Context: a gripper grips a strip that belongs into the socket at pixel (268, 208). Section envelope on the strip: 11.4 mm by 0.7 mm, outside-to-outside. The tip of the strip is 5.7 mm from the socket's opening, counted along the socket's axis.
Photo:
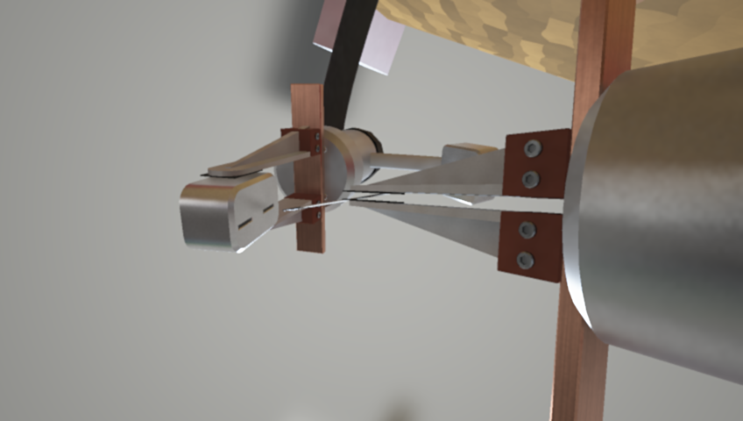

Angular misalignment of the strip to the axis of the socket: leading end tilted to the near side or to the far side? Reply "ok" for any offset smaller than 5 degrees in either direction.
Far side
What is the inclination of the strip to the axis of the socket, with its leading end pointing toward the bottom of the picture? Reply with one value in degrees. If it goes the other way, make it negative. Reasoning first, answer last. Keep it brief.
Leading end at x=288, y=209
30 mm back along its center line: x=343, y=200
If it were straight, that would be at x=346, y=213
The difference has a component of 12.0 px toward the top of the picture
At about 2.06 px/mm, that's 12.0 / 2.06 = 5.8 mm
Its rear end leans asin(5.8 / 30) = 11° that way, so its leading end points toward the bottom of the picture
So: 11
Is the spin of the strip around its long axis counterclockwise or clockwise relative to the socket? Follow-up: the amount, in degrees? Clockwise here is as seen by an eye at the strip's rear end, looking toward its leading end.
14 degrees clockwise
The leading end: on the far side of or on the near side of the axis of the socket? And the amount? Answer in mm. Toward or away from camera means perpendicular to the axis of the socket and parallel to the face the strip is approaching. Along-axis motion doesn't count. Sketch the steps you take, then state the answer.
Leading end at x=288, y=209, socket at x=268, y=208
Gap along the axis ≈ 5.7 mm
Pushed straight in, it lands at x=277, y=209
Its miss has a component of 8.7 px to the far side
Scale that way ≈ 0.8 px/mm
Offset = 8.7 / 0.8 = 10.9 mm
So: 10.9 mm to the far side
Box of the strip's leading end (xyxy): [282, 208, 294, 210]
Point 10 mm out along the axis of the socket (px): x=289, y=209
